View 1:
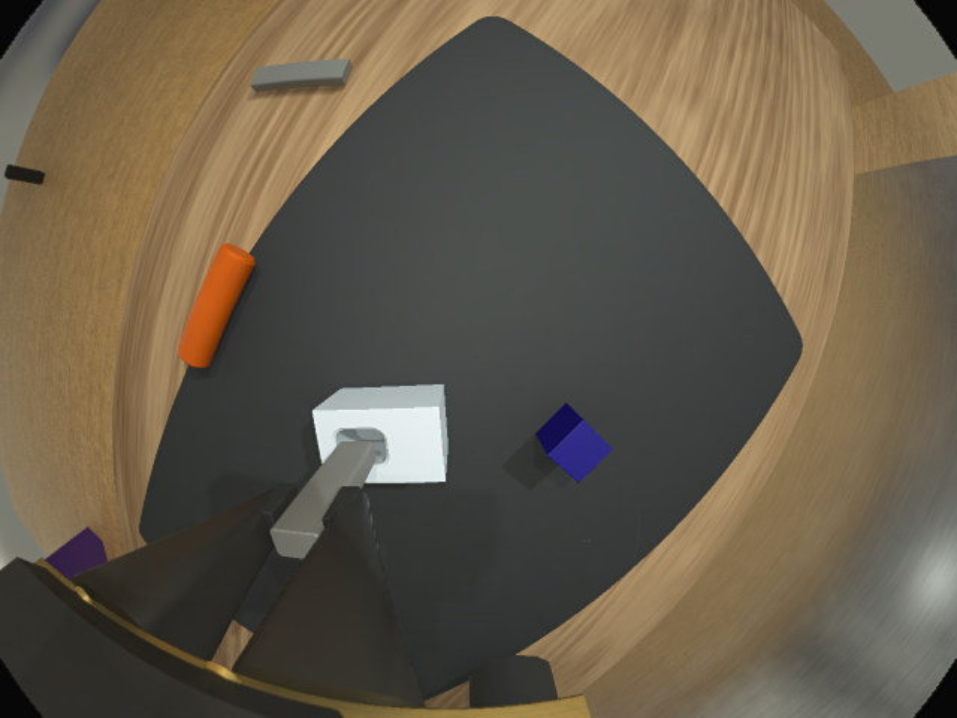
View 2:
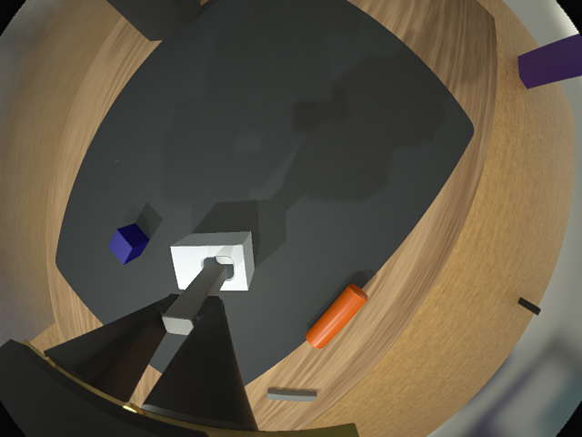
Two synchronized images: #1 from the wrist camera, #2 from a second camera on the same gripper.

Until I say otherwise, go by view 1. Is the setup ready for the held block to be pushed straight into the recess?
Yes. It's lined up and straight, so guide it straight in.

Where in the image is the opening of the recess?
[359, 448]

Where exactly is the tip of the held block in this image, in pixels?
[357, 451]

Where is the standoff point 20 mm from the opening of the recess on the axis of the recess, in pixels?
[346, 469]

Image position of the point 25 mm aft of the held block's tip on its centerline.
[339, 478]

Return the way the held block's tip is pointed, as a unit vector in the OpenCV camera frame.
[-0.04, -0.16, 0.99]

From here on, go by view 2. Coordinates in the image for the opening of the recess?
[217, 268]

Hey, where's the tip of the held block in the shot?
[216, 270]

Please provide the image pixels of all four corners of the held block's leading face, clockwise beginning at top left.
[206, 264], [226, 264], [227, 276], [208, 276]

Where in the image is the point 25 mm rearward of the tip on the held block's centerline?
[205, 286]

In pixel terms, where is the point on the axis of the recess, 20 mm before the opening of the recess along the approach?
[209, 280]

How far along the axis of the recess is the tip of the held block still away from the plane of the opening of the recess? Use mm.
3 mm

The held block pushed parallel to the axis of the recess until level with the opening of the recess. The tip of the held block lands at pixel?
[218, 268]

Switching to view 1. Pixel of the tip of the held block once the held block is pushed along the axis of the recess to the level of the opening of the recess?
[359, 448]

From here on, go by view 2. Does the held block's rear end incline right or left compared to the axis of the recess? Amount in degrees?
0.2 degrees right
